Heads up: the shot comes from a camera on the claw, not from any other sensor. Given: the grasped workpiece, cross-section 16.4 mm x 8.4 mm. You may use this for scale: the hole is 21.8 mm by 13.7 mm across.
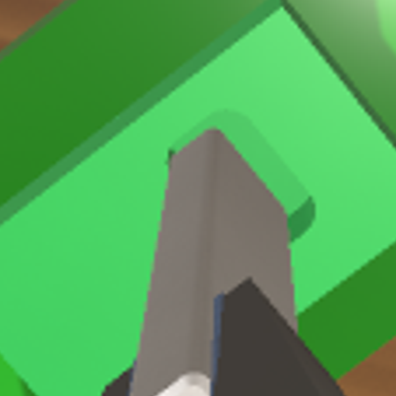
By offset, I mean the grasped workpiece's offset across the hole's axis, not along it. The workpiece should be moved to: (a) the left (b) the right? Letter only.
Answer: b
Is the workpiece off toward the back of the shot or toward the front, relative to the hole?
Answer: Toward the front
